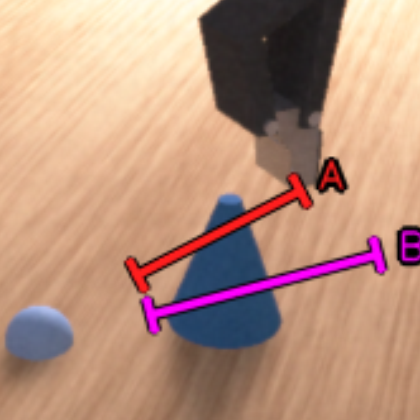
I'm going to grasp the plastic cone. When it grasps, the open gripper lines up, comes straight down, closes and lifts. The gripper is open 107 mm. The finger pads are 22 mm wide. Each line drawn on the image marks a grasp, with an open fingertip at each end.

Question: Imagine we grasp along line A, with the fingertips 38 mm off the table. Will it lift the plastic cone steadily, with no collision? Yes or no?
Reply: Yes
